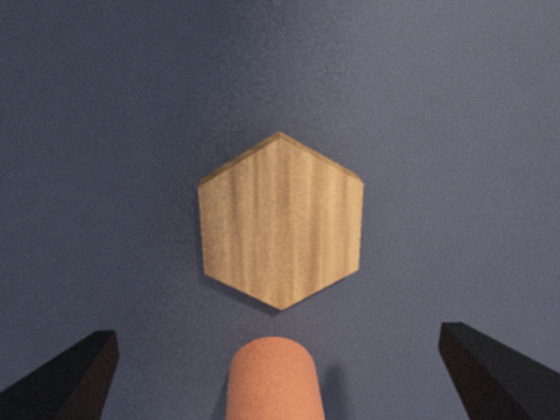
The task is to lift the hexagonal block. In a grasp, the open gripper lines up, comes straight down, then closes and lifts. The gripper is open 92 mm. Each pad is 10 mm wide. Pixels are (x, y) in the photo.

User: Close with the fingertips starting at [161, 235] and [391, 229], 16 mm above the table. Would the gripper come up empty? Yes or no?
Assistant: Yes
